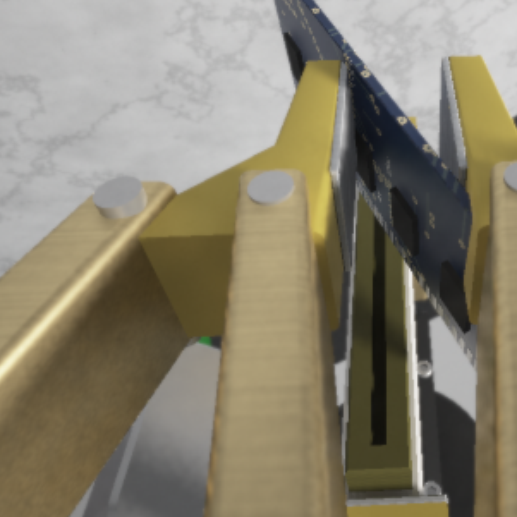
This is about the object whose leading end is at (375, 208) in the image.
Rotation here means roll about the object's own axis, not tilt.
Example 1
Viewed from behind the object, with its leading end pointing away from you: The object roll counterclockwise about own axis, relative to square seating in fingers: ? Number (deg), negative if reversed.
28

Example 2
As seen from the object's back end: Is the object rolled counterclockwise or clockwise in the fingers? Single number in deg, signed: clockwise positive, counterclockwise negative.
-28

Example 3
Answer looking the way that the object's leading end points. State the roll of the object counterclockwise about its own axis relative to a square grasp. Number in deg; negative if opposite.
28
